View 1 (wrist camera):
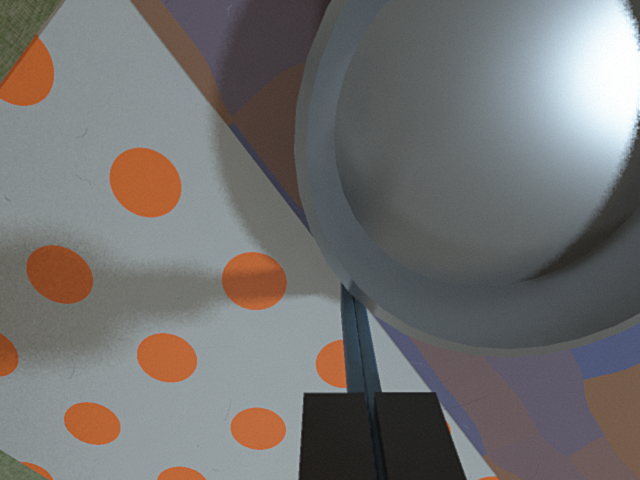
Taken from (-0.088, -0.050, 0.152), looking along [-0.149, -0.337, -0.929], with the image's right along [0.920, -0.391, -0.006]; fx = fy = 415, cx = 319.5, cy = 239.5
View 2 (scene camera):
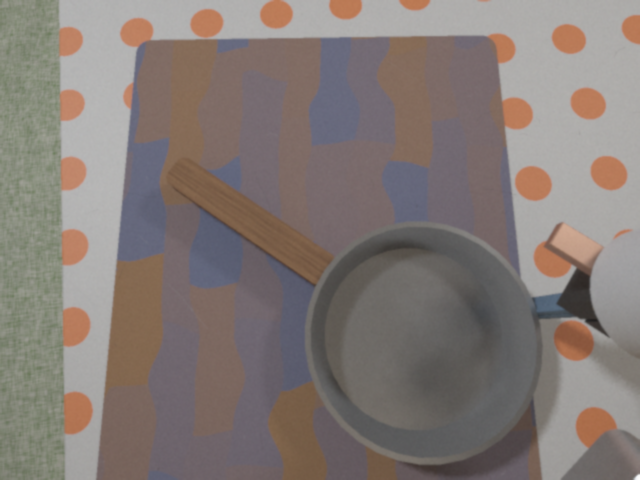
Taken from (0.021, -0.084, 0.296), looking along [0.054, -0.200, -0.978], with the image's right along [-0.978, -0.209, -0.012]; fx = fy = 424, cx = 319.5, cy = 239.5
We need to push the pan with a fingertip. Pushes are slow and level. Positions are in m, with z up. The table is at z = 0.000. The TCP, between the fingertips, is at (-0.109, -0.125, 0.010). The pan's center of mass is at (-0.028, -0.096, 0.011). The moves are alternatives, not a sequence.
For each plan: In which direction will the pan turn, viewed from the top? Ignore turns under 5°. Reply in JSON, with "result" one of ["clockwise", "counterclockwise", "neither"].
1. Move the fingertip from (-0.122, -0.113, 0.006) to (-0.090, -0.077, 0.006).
{"result": "clockwise"}
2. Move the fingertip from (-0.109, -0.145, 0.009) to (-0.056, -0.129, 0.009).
{"result": "counterclockwise"}
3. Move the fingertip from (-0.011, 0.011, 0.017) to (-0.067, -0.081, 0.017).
{"result": "counterclockwise"}
